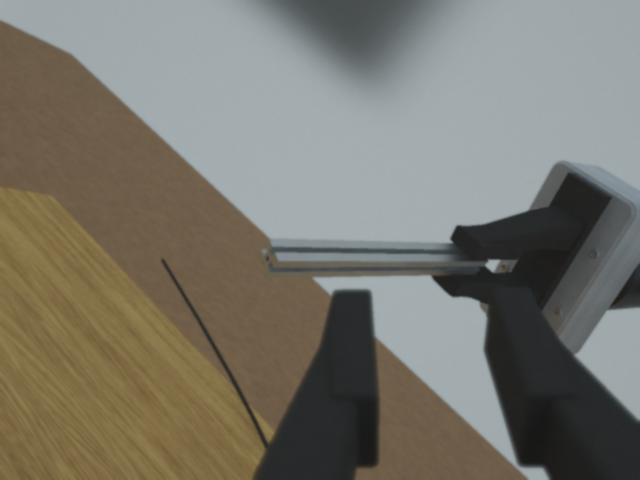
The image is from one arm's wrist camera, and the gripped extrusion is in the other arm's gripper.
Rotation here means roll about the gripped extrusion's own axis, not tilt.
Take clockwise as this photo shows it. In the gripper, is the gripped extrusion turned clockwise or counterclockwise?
Clockwise
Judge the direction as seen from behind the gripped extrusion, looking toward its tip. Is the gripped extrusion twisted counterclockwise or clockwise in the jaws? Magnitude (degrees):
Counterclockwise, 18°
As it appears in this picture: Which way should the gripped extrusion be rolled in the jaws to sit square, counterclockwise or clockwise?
Counterclockwise
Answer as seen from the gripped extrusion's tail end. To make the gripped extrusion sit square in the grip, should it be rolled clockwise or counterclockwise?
Clockwise
